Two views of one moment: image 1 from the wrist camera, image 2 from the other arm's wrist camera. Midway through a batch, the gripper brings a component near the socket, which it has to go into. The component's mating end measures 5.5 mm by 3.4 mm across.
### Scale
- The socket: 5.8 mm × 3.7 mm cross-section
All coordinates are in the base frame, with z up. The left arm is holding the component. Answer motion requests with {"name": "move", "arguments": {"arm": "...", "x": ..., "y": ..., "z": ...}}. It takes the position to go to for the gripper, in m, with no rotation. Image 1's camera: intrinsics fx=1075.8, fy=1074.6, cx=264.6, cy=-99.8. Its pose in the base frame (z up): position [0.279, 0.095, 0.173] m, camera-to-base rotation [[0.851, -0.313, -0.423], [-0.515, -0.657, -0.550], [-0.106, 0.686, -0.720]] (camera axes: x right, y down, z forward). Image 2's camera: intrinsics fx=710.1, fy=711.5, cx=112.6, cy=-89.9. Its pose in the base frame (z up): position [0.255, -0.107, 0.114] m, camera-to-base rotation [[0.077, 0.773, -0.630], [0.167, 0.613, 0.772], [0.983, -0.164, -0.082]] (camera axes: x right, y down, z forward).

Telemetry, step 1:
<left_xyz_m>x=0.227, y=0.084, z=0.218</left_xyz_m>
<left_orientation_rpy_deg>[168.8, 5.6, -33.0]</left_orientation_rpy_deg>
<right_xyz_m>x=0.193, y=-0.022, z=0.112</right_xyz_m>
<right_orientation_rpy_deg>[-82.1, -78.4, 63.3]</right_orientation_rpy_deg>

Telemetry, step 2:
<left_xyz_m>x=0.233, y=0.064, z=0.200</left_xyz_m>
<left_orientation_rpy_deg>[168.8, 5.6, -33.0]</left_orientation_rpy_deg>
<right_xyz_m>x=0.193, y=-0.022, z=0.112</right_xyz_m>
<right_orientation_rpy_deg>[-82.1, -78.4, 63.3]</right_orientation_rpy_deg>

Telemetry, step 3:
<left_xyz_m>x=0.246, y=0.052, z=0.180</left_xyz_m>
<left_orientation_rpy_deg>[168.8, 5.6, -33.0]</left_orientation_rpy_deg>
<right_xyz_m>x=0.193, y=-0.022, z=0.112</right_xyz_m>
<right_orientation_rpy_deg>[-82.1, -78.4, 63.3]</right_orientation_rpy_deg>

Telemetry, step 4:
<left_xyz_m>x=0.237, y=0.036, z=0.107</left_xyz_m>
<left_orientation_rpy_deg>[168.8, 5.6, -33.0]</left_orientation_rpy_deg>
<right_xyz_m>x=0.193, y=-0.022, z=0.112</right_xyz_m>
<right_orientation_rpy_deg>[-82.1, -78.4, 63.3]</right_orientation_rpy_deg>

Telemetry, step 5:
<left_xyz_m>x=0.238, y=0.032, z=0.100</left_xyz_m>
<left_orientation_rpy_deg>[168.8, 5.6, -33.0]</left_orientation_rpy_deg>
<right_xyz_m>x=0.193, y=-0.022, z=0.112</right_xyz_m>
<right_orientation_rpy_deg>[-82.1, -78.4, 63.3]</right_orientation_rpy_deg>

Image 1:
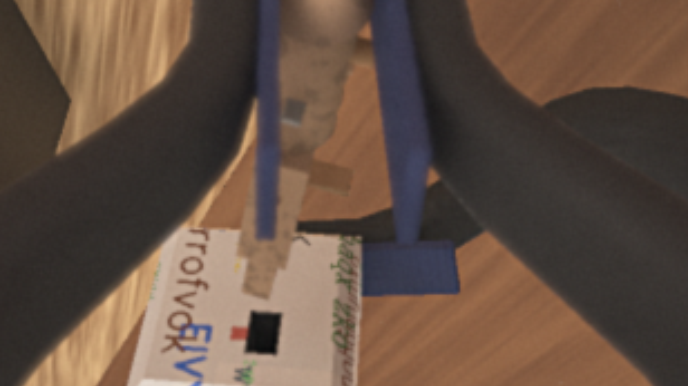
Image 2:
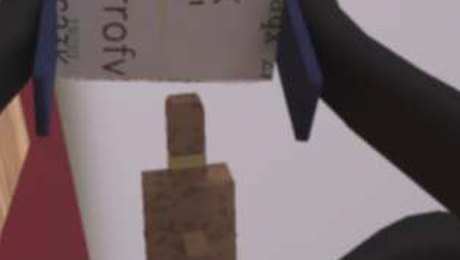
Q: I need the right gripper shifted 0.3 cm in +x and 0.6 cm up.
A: {"name": "move", "arguments": {"arm": "right", "x": 0.196, "y": -0.022, "z": 0.118}}
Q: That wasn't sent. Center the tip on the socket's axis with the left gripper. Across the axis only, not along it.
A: {"name": "move", "arguments": {"arm": "left", "x": 0.238, "y": 0.032, "z": 0.100}}
